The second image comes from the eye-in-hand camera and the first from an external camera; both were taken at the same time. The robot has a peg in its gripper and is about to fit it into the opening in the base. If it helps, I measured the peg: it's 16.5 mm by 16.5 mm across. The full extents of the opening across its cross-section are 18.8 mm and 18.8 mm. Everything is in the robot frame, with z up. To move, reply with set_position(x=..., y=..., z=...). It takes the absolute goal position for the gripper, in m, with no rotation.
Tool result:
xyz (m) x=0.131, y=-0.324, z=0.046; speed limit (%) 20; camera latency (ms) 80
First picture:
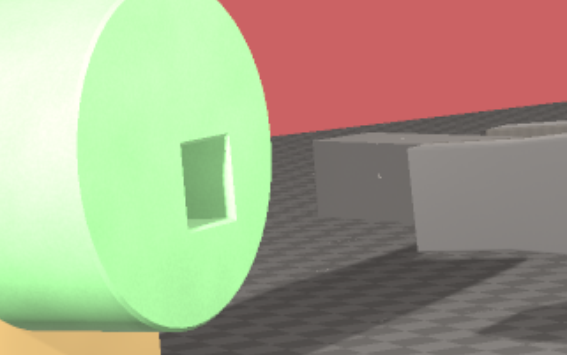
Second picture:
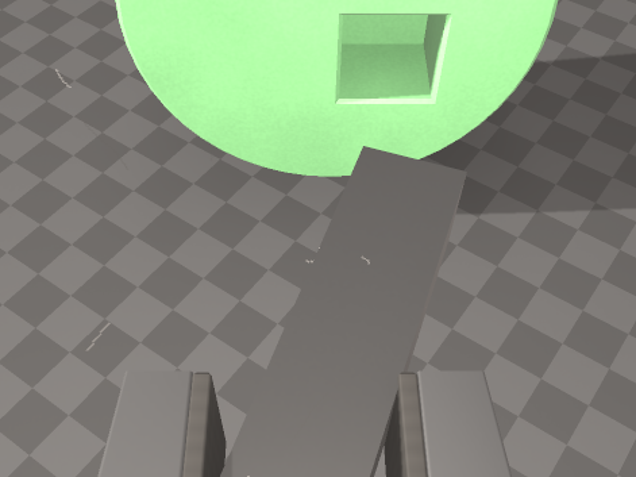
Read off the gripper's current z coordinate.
0.046

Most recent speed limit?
20%

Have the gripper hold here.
set_position(x=0.131, y=-0.324, z=0.046)
